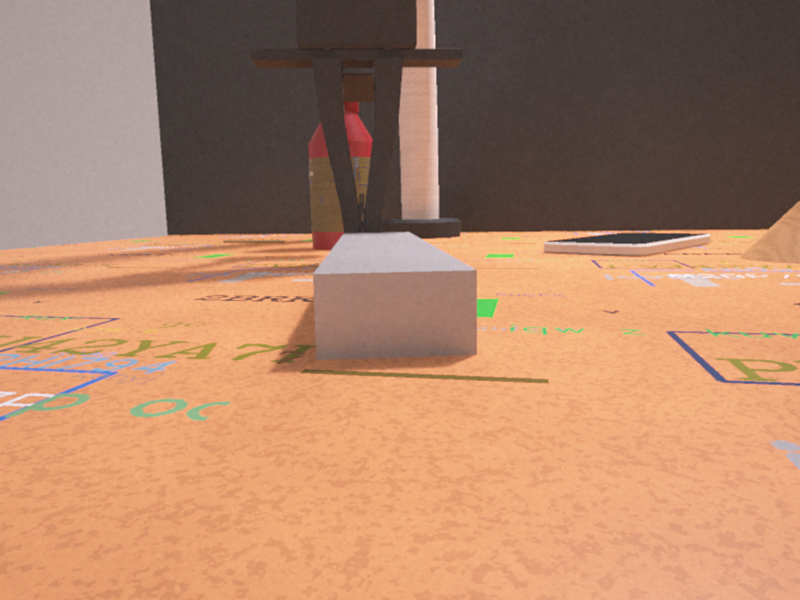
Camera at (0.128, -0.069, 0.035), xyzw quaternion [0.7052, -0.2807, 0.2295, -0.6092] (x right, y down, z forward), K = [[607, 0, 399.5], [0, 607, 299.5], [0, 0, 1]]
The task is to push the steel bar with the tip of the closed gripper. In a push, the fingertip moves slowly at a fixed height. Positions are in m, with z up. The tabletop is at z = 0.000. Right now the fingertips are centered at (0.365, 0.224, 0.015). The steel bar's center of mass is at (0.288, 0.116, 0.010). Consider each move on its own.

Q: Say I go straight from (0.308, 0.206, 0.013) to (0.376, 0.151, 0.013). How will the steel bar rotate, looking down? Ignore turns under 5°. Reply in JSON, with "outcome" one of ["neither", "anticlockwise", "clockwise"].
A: {"outcome": "clockwise"}

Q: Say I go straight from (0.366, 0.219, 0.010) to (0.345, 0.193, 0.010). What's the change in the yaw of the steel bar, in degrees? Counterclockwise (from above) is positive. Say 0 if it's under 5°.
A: 0

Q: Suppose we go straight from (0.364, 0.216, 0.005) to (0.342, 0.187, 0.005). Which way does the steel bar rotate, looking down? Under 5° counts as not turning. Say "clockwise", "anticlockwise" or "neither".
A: neither
